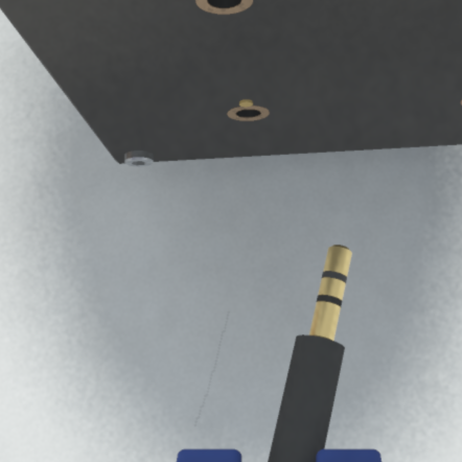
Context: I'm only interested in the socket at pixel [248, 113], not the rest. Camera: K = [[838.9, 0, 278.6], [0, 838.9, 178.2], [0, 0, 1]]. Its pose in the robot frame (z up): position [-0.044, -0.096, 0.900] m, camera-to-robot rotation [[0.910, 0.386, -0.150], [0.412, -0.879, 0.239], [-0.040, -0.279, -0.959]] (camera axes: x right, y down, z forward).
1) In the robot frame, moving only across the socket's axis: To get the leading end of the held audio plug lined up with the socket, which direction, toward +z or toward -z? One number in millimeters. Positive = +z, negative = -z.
-4.8

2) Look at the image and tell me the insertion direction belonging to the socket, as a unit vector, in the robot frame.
[-0.45, 0.89, 0.00]

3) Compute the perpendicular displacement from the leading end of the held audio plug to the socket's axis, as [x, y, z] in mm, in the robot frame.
[-11.4, -5.8, -4.8]

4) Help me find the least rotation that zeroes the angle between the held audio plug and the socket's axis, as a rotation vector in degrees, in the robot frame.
[7, 3, 16]

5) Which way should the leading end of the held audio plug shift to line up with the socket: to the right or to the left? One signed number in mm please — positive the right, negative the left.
-12.7

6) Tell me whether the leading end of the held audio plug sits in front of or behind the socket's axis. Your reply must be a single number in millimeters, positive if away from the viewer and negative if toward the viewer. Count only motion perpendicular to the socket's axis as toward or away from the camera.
-4.9

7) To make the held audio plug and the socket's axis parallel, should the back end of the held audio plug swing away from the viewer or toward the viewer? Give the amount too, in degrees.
Away, 7.5 degrees

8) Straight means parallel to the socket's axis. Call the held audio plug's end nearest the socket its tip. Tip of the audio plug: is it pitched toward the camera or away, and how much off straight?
Away, 7.5°

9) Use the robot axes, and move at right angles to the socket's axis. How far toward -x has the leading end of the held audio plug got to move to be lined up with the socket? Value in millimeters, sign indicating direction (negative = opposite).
11.4

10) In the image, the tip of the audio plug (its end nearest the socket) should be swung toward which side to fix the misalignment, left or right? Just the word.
left

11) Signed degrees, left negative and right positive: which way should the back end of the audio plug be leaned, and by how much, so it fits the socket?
+15.6°
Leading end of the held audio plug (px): (340, 247)
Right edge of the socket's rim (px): (261, 112)
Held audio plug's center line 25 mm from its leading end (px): (302, 423)
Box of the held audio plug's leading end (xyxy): [332, 244, 349, 250]
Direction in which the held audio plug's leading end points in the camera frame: [0.23, -0.89, 0.38]
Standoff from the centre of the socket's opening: 23.1 mm
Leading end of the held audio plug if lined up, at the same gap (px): (253, 258)
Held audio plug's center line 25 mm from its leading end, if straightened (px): (353, 430)
